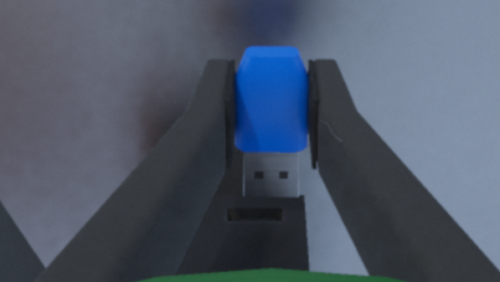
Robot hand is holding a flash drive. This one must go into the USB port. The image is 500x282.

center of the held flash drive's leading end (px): (271, 191)
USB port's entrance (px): (254, 214)
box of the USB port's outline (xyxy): [226, 208, 282, 221]
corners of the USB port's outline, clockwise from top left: (227, 208), (282, 208), (282, 221), (226, 221)
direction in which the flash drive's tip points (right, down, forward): [-0.01, 0.94, 0.33]
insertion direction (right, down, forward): [0.00, 0.95, 0.30]

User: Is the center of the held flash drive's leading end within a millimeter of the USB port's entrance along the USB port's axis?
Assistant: no
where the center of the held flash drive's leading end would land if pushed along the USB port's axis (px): (271, 217)

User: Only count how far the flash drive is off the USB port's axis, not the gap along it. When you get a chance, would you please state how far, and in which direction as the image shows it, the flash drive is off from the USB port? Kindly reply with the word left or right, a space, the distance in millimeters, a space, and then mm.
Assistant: right 3.7 mm

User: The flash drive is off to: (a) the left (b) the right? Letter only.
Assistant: b

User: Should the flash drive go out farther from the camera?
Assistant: Yes

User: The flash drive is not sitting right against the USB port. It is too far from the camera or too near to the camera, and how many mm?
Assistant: Too near to the camera, by 1.0 mm.

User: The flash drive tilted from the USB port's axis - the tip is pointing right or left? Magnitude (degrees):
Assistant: 0 degrees

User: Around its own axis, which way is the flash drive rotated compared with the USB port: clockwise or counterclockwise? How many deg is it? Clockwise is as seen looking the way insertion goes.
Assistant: 0 degrees

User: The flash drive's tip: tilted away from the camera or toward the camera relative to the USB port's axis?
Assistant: away
